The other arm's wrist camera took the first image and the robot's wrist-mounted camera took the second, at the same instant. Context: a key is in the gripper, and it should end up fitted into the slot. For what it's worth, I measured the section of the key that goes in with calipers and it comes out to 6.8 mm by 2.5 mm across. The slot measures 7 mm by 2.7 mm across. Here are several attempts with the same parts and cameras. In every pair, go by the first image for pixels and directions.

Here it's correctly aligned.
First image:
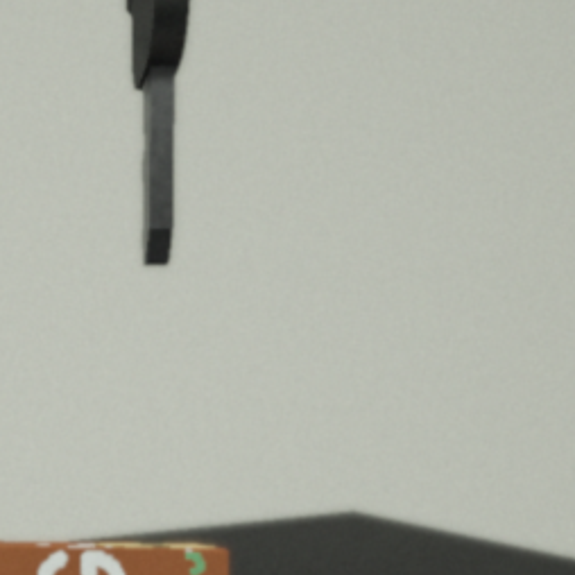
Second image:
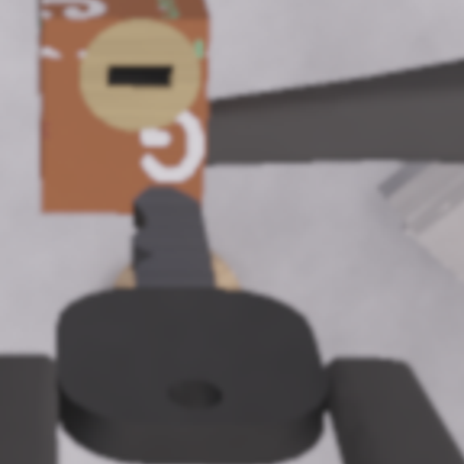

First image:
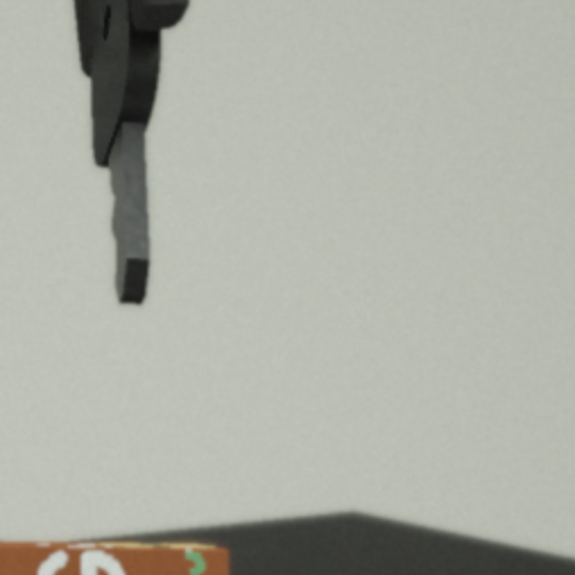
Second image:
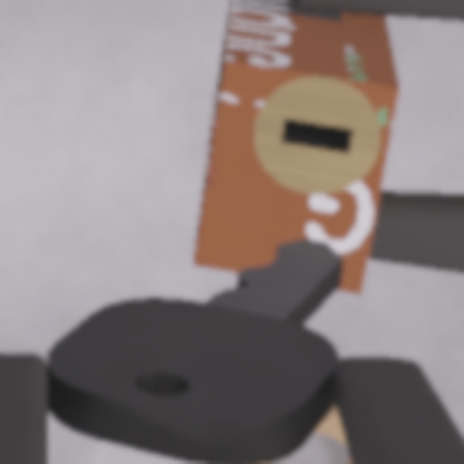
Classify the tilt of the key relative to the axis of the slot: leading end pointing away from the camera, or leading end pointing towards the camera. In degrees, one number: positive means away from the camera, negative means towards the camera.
-18.8
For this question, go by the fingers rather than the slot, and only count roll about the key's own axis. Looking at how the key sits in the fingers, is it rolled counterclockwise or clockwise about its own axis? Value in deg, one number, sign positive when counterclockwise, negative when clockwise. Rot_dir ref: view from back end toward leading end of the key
-1.0
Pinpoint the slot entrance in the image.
[153, 545]
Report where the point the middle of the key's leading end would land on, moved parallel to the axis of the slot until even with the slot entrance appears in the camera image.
[129, 545]

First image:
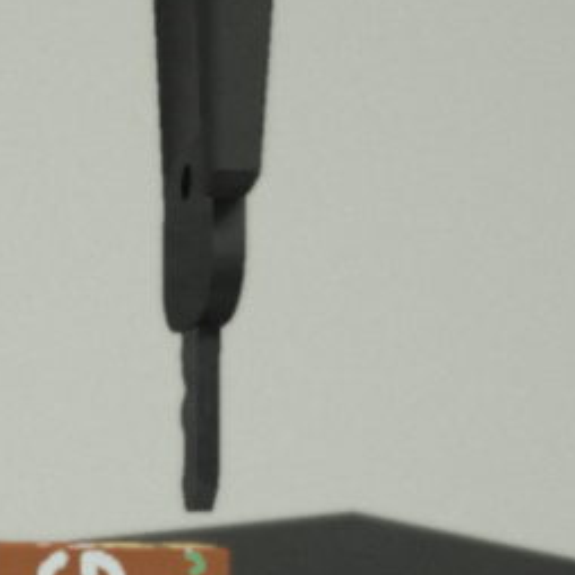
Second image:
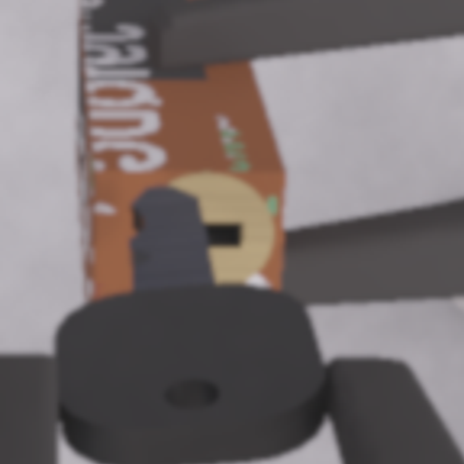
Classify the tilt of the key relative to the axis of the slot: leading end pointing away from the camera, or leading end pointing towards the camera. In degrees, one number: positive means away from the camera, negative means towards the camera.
0.0
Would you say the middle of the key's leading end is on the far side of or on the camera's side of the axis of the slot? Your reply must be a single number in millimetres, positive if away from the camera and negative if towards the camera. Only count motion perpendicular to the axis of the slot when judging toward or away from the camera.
5
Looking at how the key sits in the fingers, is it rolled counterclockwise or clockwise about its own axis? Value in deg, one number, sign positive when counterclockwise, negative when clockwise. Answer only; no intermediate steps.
6.7
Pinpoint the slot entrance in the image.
[153, 545]
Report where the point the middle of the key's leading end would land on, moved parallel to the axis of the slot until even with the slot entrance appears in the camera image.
[198, 545]

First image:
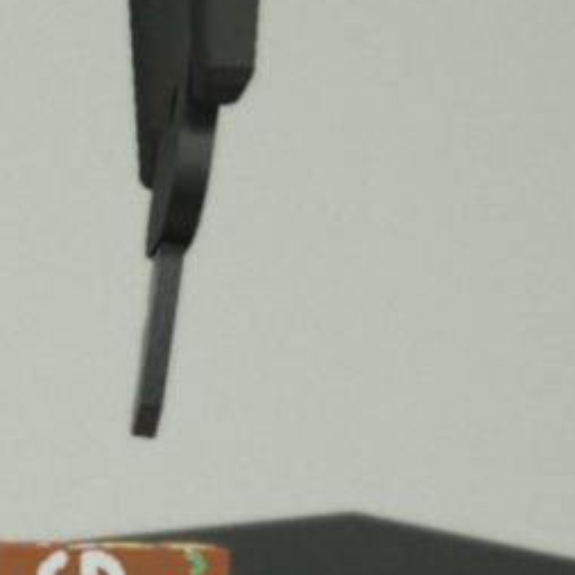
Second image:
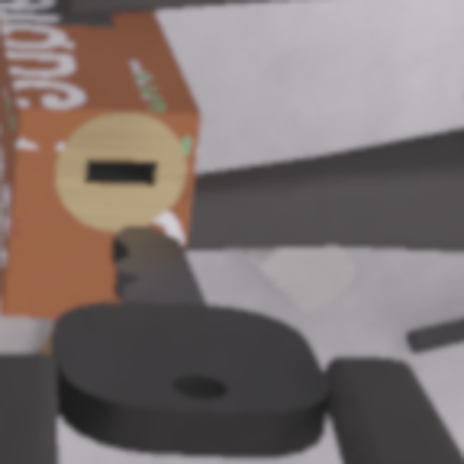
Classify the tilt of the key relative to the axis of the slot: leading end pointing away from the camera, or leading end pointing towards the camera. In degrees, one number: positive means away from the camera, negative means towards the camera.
-3.5
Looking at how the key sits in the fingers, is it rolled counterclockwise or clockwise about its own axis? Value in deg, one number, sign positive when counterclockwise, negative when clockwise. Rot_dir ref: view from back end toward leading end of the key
-3.4
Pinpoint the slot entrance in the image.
[153, 545]
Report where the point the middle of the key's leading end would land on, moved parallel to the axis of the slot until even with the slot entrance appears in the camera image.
[141, 545]
